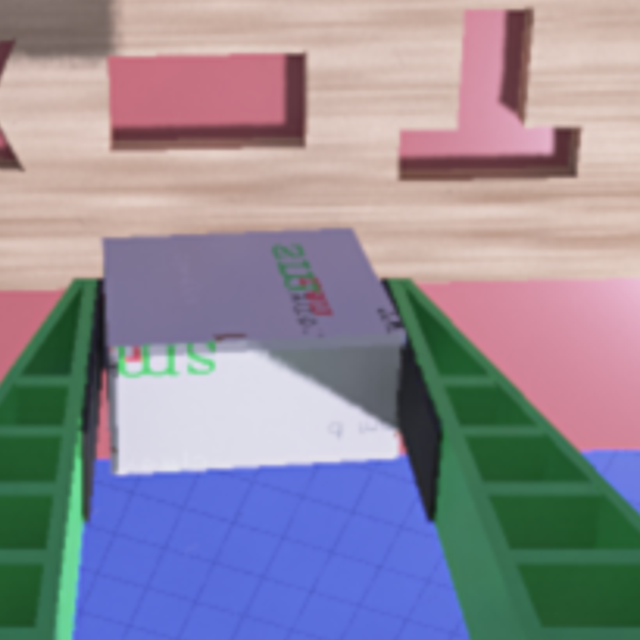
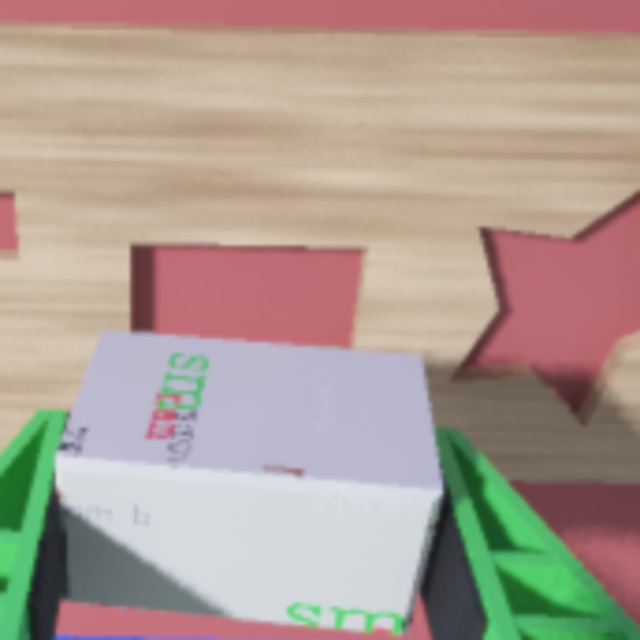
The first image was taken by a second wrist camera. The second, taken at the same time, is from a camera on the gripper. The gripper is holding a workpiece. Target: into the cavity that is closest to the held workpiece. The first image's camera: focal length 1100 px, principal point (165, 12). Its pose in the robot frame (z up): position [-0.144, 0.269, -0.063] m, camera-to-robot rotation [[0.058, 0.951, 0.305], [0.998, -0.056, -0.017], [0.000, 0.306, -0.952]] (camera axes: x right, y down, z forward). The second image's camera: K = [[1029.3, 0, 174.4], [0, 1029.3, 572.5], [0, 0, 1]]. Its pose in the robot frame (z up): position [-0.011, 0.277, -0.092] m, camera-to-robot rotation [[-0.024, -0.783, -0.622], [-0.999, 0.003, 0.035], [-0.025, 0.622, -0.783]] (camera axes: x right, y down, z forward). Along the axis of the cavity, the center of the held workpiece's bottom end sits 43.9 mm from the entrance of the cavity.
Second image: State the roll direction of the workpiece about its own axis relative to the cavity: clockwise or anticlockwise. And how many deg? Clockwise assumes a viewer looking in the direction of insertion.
1 degree clockwise

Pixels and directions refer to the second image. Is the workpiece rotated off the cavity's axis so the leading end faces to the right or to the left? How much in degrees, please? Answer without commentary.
5 degrees right

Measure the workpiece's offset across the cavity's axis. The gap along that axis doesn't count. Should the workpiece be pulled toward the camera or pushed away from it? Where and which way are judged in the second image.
pushed

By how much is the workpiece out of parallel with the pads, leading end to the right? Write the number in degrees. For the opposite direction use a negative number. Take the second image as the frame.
5

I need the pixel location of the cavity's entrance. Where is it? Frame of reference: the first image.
(207, 102)

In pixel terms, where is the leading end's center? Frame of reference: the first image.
(226, 284)

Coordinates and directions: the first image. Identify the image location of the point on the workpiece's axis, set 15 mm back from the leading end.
(243, 352)

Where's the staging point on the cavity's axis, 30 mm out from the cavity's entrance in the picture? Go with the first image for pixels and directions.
(215, 184)

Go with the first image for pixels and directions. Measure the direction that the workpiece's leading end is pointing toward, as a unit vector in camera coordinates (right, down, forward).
[-0.08, -0.29, 0.95]

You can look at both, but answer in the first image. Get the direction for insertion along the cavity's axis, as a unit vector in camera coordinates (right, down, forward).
[0.00, -0.31, 0.95]

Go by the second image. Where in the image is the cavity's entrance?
(245, 303)

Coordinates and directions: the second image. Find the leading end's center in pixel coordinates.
(253, 408)

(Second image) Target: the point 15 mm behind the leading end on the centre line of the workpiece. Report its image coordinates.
(246, 487)

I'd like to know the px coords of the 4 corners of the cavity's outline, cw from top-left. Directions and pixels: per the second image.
(129, 242), (368, 247), (353, 360), (131, 355)

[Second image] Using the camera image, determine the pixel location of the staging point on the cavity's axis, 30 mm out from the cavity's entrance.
(252, 406)

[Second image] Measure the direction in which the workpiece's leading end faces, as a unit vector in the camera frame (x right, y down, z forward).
[0.11, -0.63, 0.77]

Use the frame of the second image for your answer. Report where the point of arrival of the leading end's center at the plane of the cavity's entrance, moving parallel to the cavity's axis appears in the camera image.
(243, 252)

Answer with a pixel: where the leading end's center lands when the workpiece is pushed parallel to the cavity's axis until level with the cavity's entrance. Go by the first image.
(212, 144)

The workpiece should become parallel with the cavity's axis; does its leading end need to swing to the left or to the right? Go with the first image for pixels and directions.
Right

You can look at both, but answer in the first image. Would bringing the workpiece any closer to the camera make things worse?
No
